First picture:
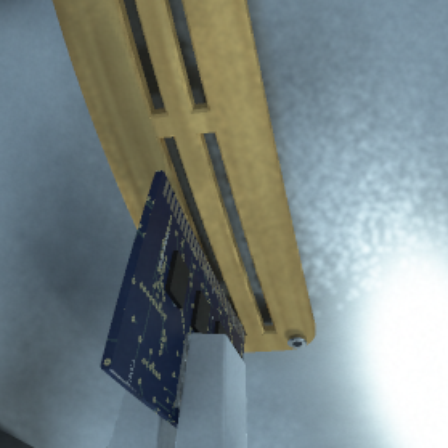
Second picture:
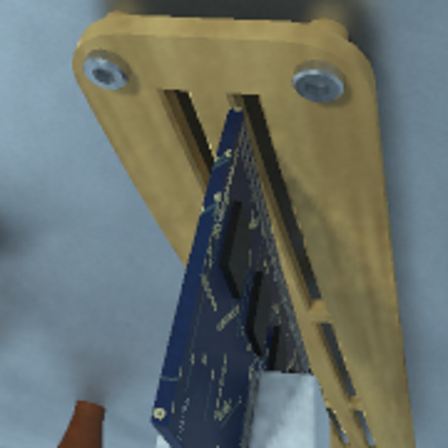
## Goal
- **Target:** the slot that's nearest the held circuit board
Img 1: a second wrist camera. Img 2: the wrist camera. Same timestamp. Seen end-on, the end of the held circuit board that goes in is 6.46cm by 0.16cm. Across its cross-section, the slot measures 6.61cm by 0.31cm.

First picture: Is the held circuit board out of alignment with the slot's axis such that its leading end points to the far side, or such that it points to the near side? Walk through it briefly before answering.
If it were straight, the held circuit board would be seen about 49° from end-on
It's seen about 58° from end-on
Its rear end leans 58 - 49 = 9° to the far side, so its leading end points to the near side
Final answer: near side

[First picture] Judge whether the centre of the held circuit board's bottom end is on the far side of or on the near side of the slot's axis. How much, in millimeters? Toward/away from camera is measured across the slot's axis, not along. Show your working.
The first picture: leading end at x=208, y=269, slot at x=207, y=255
The second picture: leading end at x=276, y=265, slot at x=288, y=233
Let g be the gap along the axis, d the offset away from the first picture's camera, and s the offset to the right in the first picture
s ≈ 0.8 mm
In the first picture it looks 3.0 mm out along the axis: 0.74 g + 0.67 d = 3.0
In the second picture it looks 5.0 mm out along the axis: 0.9 g - 0.43 d - 0.07 s = 5.0
Solving: g = 5.1 mm, d = -1.1 mm
Final answer: 1.1 mm to the near side

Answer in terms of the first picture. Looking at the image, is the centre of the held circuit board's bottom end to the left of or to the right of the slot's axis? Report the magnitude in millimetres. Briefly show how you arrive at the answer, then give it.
Leading end at x=208, y=269, slot at x=207, y=255
Gap along the axis ≈ 5.1 mm
Pushed straight in, it lands at x=211, y=253
Its miss has a component of 3.7 px right
Scale that way ≈ 4.3 px/mm
Offset = 3.7 / 4.3 = 0.9 mm
Final answer: 0.9 mm right

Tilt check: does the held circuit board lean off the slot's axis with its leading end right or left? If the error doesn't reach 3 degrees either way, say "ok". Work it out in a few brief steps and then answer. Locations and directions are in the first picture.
Leading end at x=208, y=269
10 mm back along its center line: x=202, y=307
If it were straight, that would be at x=202, y=303
The difference has a component of 1.3 px right
At about 4.76 px/mm, that's 1.3 / 4.76 = 0.3 mm
Its rear end leans asin(0.3 / 10) = 2° that way, so its leading end points left
Final answer: ok
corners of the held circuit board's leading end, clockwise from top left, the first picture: x=157, y=174, x=165, y=173, x=244, y=329, x=238, y=329
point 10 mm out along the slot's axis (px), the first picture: x=201, y=287
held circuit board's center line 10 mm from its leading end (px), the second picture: x=267, y=324
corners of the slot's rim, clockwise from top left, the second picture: x=230, y=96, x=257, y=97, x=326, y=313, x=309, y=312
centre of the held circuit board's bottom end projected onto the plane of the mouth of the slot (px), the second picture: x=281, y=234
